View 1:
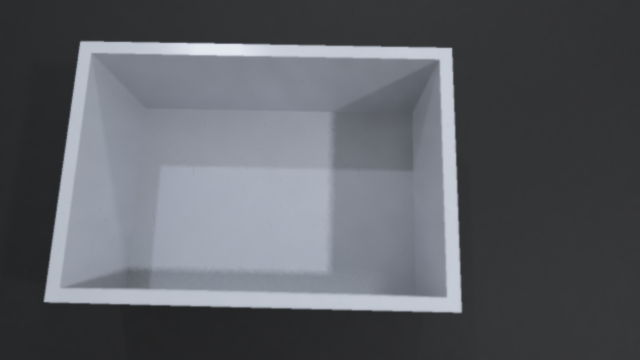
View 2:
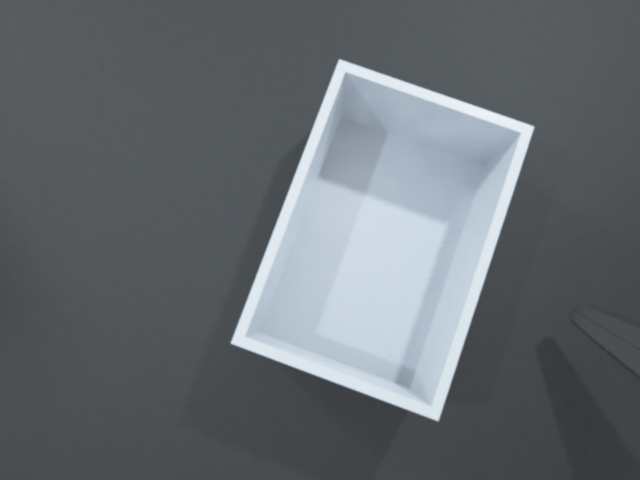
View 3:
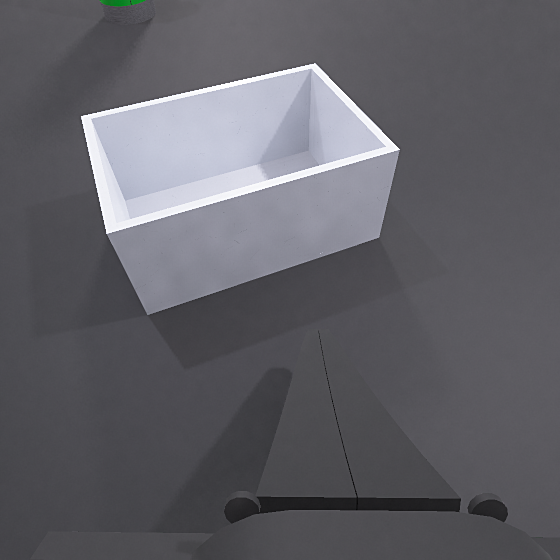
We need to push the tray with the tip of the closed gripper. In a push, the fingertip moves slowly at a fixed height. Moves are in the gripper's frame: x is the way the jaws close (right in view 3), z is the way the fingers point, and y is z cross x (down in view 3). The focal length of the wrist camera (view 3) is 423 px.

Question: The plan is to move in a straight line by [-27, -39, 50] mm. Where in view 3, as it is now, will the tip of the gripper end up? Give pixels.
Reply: [255, 216]

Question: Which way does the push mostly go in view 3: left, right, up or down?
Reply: up

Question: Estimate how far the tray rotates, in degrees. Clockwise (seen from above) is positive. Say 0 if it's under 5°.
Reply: 0
